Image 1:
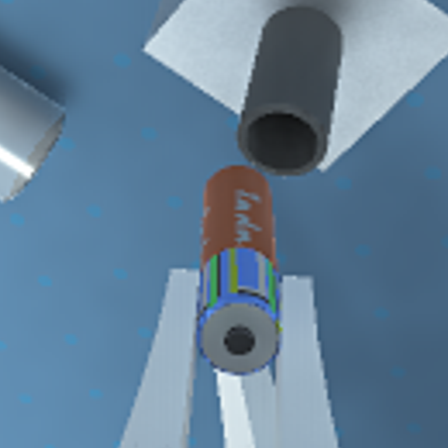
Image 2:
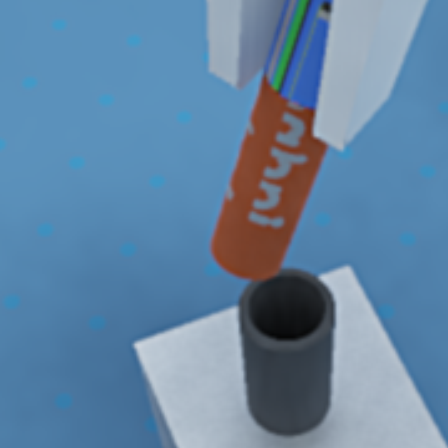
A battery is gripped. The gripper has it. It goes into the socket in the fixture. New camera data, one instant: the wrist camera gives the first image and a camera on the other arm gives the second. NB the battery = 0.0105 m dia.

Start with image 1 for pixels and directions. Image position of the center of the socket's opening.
(281, 142)
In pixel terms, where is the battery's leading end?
(237, 196)
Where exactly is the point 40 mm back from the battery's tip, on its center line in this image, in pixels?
(239, 322)
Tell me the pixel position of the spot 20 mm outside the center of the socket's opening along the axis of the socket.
(264, 225)
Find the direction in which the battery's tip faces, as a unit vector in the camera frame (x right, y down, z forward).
[-0.01, -0.25, 0.97]
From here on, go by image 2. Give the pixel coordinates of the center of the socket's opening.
(286, 307)
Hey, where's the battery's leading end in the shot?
(245, 254)
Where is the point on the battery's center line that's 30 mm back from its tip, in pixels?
(308, 77)
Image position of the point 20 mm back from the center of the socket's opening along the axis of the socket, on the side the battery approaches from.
(284, 226)
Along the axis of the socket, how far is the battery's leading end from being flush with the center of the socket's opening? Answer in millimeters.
11.9 mm
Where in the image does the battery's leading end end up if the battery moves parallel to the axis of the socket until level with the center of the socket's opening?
(249, 301)
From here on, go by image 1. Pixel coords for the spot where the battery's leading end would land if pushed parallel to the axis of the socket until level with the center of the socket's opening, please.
(248, 148)
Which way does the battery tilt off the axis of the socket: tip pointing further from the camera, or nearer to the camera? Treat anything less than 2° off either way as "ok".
Further
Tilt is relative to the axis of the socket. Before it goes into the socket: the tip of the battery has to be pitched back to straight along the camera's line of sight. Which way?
Toward the lens
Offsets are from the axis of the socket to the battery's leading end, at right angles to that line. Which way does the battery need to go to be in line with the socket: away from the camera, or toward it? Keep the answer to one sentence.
It needs to go toward the camera.
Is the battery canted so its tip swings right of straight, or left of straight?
Left
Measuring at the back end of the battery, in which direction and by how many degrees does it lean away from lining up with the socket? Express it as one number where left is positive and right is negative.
-6°
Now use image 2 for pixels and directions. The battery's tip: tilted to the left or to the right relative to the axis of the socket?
Left
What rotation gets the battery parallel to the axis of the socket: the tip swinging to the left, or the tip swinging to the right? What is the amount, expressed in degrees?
Right, 17°
